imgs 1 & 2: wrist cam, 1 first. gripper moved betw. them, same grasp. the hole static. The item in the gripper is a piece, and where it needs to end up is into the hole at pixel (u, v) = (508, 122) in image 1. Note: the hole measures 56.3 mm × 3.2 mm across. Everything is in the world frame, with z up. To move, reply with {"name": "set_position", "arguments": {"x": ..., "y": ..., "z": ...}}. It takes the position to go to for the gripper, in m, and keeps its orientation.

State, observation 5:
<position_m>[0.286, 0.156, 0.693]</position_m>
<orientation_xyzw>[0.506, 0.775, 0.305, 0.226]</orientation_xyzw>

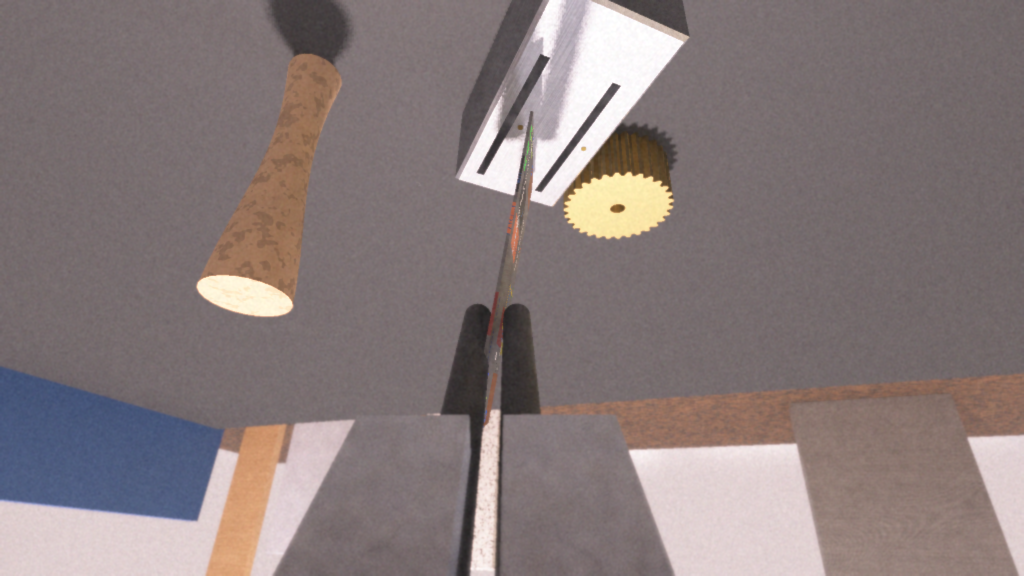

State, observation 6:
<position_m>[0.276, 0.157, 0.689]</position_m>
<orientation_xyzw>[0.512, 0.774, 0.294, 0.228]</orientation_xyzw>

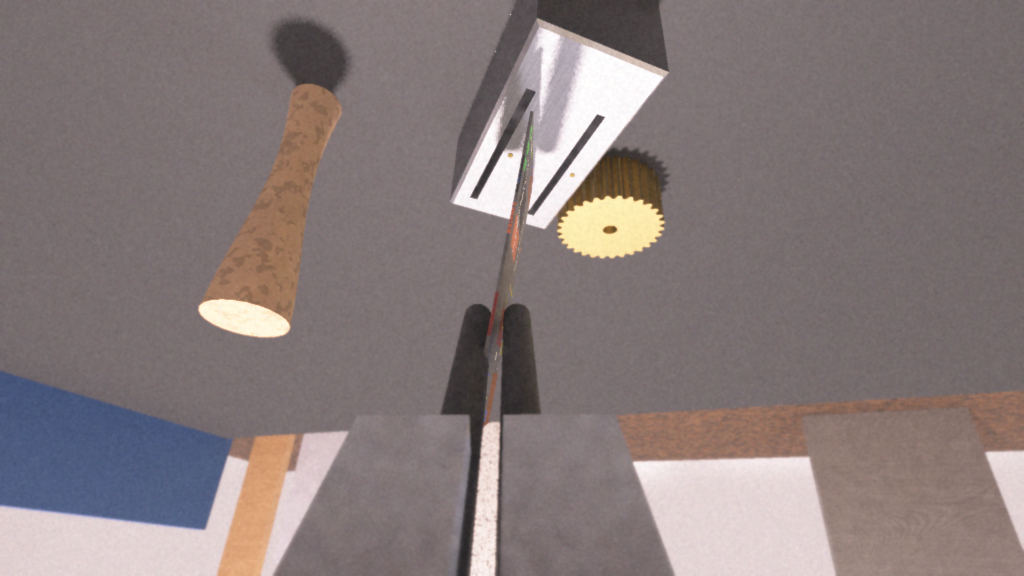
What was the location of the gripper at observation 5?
[0.286, 0.156, 0.693]
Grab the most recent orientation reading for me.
[0.512, 0.774, 0.294, 0.228]
